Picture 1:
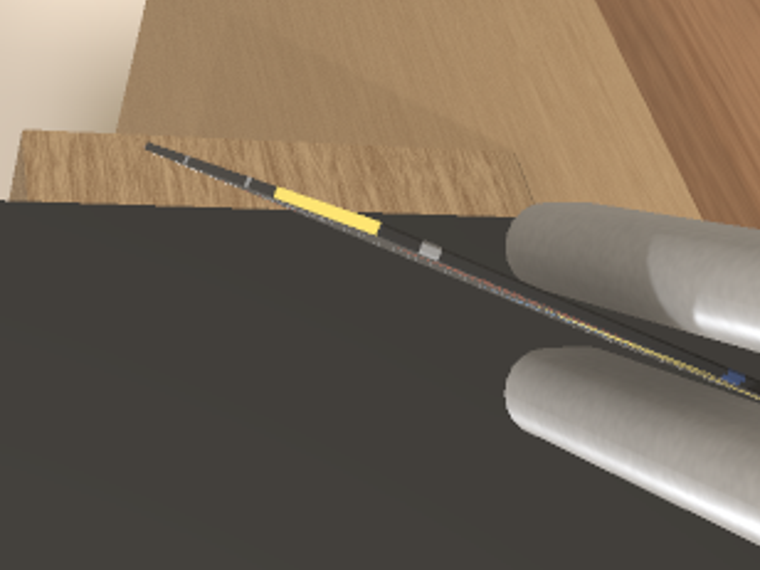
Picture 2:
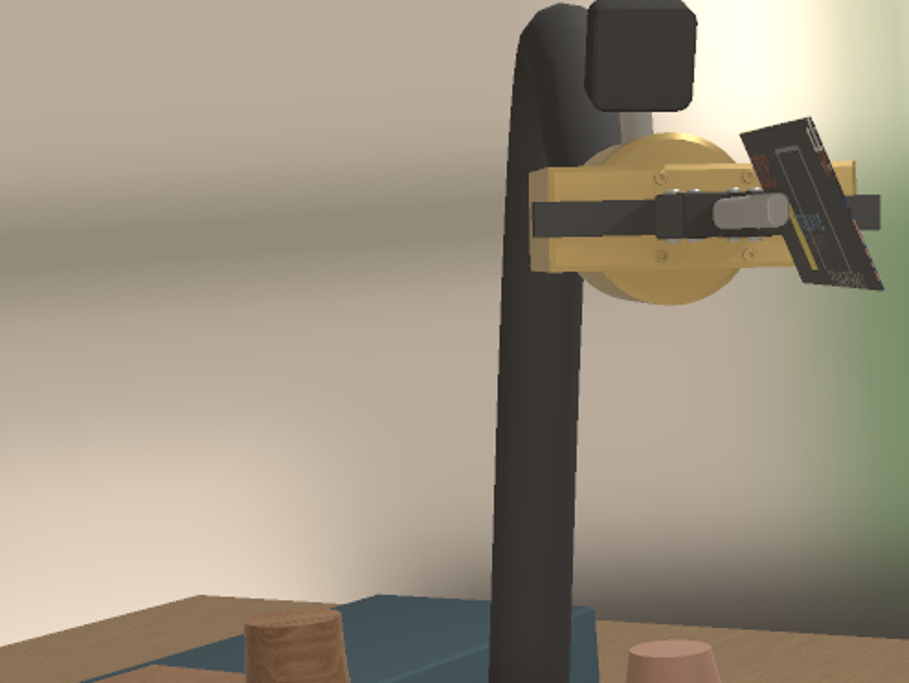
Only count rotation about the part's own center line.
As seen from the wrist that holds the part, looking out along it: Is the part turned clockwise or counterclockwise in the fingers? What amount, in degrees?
Clockwise, 22.5°

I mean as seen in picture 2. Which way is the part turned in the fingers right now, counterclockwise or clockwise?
Counterclockwise

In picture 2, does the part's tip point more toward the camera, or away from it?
Toward

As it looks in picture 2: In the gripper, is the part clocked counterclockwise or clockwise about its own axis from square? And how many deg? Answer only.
Counterclockwise, 22.5°

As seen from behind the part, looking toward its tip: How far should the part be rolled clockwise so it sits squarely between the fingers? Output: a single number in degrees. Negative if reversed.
-22.5
